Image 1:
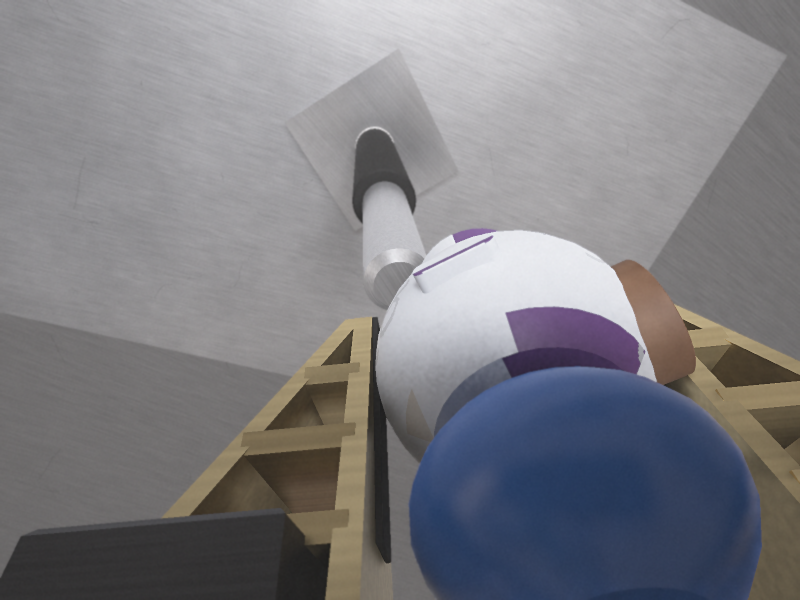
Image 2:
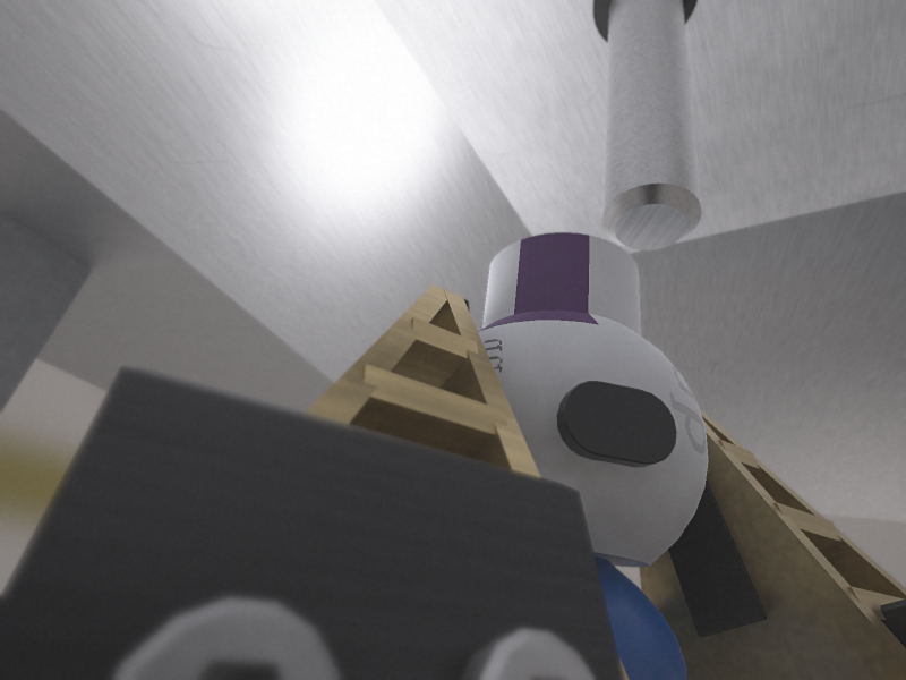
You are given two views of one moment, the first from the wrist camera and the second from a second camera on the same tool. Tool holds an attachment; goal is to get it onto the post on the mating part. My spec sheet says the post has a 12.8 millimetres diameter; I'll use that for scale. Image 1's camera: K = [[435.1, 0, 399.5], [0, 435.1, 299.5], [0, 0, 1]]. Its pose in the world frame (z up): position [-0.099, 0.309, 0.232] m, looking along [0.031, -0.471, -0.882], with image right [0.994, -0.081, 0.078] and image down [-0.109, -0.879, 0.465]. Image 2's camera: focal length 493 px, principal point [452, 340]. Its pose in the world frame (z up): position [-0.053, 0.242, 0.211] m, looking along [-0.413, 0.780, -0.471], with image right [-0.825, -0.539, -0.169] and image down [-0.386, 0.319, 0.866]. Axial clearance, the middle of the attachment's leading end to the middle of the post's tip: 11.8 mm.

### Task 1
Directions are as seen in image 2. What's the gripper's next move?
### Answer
Tilt the attachment's tail end 3 deg nearer to the camera, pivoting on its leading end. Move the attachment 11 mm to the right and 5 mm further from the camera. Then guide it straight on.
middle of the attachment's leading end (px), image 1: [474, 284]
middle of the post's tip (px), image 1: [399, 285]
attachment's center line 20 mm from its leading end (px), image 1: [506, 360]
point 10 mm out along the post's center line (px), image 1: [403, 312]
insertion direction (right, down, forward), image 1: [-0.08, -0.47, 0.88]
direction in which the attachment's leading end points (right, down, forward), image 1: [-0.02, -0.45, 0.89]
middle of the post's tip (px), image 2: [650, 228]
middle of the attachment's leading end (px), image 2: [561, 277]
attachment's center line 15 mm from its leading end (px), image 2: [555, 391]
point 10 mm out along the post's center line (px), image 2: [651, 288]
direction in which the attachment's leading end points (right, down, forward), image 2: [0.13, -0.89, 0.43]
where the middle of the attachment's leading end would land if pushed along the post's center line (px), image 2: [566, 206]
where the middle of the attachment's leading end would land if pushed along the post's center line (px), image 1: [459, 255]

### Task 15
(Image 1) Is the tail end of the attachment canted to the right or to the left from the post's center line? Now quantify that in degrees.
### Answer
3 deg left
